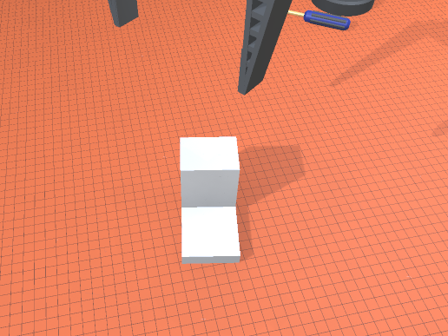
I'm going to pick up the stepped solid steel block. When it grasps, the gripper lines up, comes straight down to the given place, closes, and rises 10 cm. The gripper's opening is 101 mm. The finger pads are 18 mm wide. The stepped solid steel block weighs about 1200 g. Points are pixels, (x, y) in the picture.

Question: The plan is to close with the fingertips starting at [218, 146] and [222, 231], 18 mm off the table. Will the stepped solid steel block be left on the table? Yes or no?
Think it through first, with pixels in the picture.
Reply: Way in: clear.
The fingers overlap it by 45 mm from their tips.
Width at the pads: 38 mm
Once gripped, the pads press on it head-on.
Weight: about 1200 g
Center of mass: [208, 188], 15 mm horizontally from the middle of where it's gripped
The pads can hold that.
Answer: No
